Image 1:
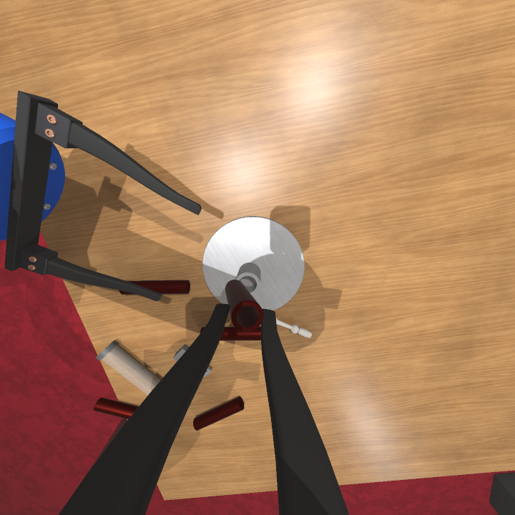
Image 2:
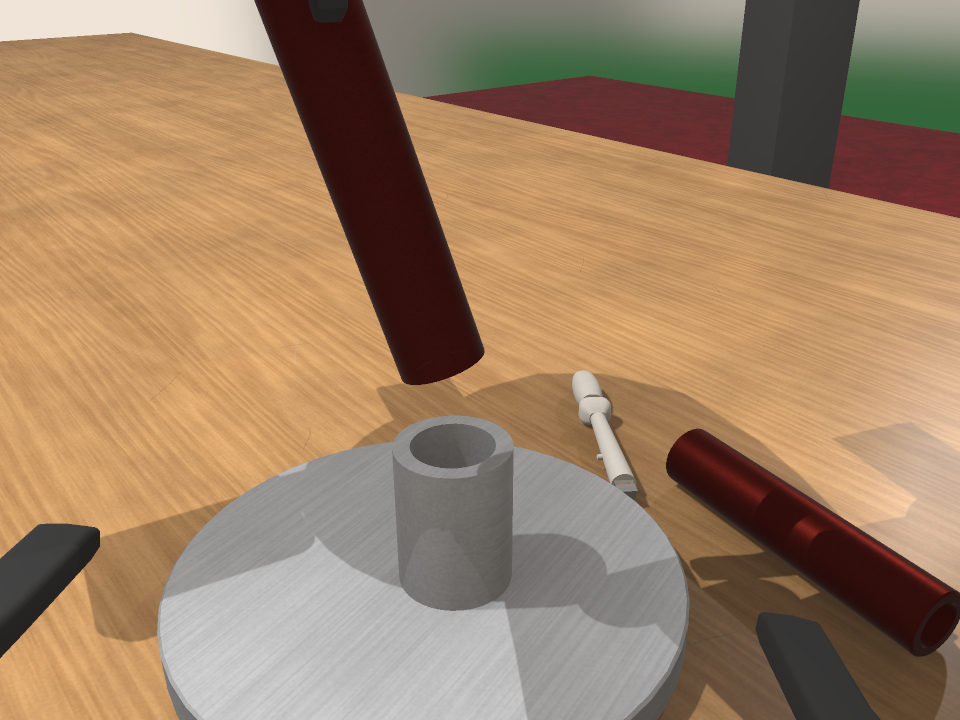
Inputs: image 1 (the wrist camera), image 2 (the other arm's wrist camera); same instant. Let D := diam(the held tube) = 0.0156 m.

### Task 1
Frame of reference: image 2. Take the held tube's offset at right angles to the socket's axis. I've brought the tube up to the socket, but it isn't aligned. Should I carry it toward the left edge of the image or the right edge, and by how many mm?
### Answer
The right edge, 1.5 mm
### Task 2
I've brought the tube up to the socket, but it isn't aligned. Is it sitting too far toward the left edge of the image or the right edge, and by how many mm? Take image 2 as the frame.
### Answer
The left edge, 1.5 mm
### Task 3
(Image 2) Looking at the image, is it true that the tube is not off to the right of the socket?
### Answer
Yes
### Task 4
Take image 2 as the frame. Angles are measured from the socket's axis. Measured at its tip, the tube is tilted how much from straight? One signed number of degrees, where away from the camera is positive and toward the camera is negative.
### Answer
-6°
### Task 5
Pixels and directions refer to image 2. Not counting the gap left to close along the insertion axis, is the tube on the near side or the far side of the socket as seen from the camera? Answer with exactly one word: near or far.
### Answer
near
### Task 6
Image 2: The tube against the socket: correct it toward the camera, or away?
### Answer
away
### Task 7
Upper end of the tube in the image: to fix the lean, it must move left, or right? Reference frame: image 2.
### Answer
right
